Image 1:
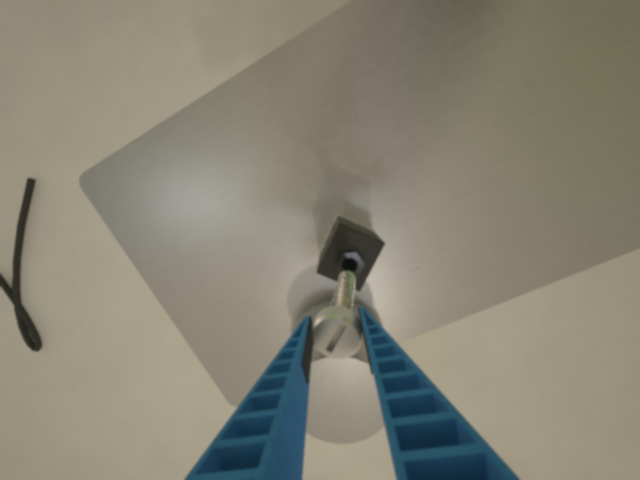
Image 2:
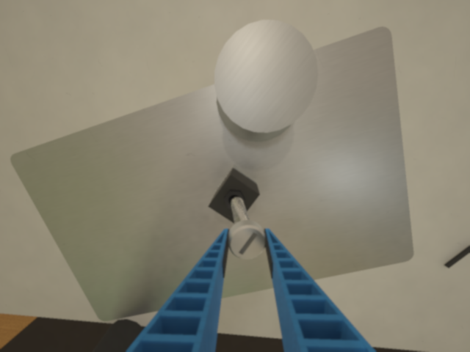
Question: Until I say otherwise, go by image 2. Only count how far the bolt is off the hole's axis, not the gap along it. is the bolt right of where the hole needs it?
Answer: yes
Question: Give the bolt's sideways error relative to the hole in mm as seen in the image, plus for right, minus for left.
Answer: +3.1 mm
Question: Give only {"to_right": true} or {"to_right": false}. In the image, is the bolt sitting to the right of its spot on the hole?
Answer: {"to_right": true}
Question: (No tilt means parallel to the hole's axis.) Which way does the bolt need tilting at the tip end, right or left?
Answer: Right
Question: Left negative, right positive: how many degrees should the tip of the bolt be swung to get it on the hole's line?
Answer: 8°
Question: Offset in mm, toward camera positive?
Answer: 4.1 mm
